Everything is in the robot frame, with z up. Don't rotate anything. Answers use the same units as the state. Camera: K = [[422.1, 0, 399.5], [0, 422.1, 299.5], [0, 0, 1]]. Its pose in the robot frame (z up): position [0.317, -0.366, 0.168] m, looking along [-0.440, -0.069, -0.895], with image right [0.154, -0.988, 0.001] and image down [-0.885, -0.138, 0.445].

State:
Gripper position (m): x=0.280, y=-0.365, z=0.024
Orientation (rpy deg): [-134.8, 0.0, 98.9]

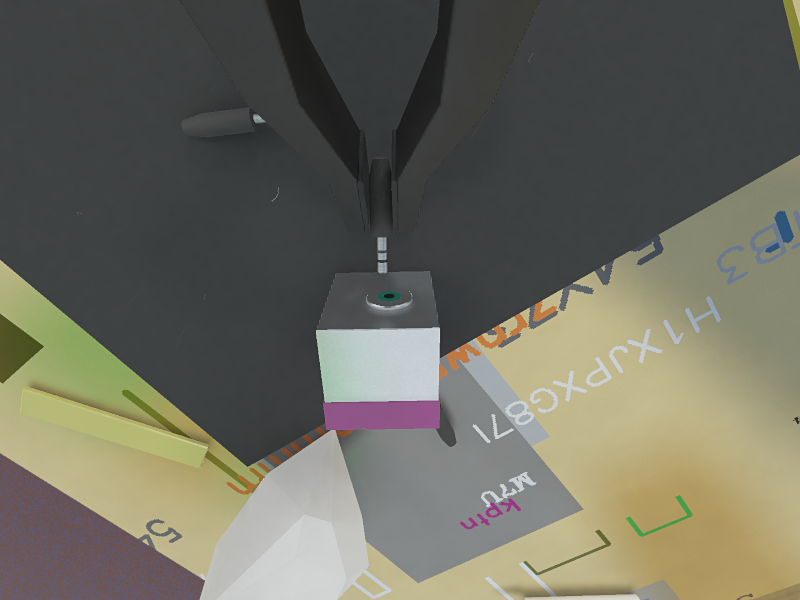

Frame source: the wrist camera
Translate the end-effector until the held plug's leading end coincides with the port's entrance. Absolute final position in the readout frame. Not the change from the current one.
x=0.271, y=-0.369, z=0.024
